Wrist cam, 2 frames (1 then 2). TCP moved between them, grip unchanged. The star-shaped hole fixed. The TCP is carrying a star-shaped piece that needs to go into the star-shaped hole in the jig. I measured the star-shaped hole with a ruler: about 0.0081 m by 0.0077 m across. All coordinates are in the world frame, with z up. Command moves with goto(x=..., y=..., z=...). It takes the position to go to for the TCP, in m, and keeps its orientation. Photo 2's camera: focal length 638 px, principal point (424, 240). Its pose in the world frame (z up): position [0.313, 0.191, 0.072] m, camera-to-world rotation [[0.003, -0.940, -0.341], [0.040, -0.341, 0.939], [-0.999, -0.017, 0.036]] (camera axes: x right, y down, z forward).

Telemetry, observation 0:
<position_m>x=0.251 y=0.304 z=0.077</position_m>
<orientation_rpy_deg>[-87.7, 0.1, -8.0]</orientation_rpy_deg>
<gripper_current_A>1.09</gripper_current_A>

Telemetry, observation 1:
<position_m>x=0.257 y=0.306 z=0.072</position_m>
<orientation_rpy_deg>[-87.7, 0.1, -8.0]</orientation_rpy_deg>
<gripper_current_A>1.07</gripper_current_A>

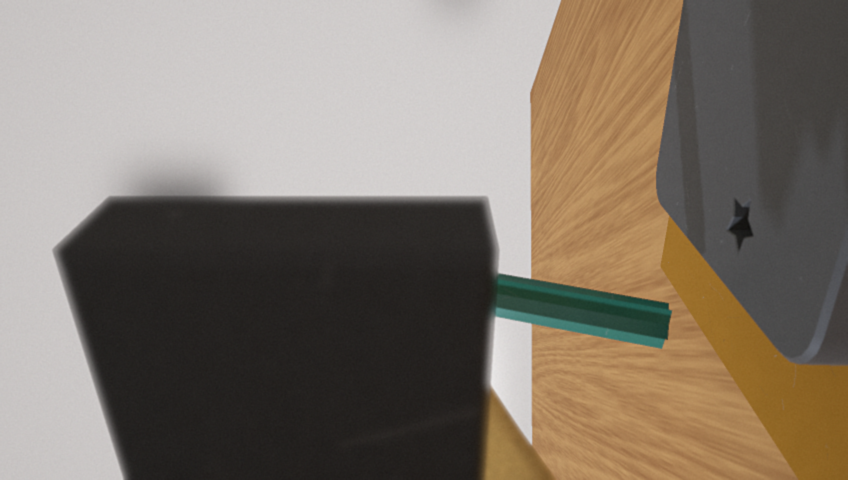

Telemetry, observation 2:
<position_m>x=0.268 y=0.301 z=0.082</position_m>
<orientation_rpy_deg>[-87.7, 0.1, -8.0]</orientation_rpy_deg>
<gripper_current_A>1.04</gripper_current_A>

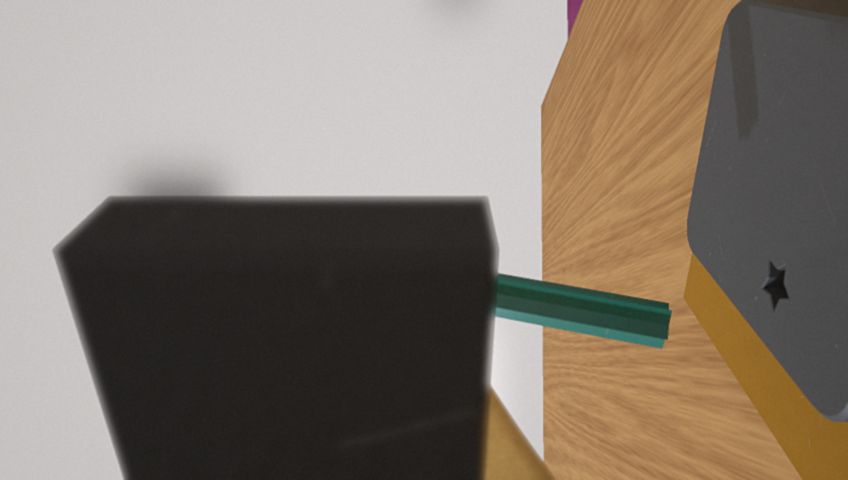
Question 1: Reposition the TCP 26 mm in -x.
goto(x=0.242, y=0.301, z=0.082)
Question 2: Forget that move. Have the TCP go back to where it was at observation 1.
goto(x=0.257, y=0.306, z=0.072)
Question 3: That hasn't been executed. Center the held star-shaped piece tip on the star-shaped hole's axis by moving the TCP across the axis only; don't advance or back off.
goto(x=0.276, y=0.300, z=0.082)
